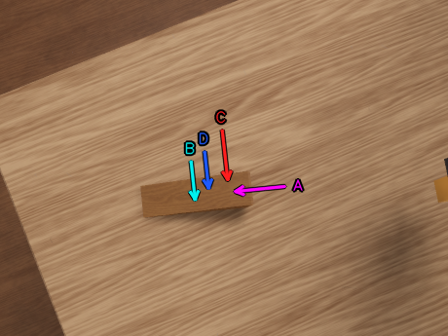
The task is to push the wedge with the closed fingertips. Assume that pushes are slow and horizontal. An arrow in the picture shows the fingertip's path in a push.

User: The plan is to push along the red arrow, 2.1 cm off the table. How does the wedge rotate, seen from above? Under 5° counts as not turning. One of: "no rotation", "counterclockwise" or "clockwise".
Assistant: clockwise
